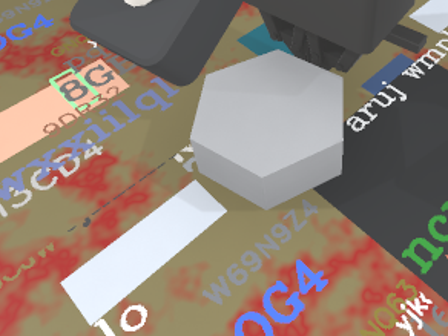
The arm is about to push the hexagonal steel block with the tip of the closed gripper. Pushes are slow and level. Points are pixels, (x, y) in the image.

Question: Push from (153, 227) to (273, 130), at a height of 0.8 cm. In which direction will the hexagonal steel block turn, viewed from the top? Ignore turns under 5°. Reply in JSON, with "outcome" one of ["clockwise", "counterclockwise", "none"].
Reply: {"outcome": "none"}
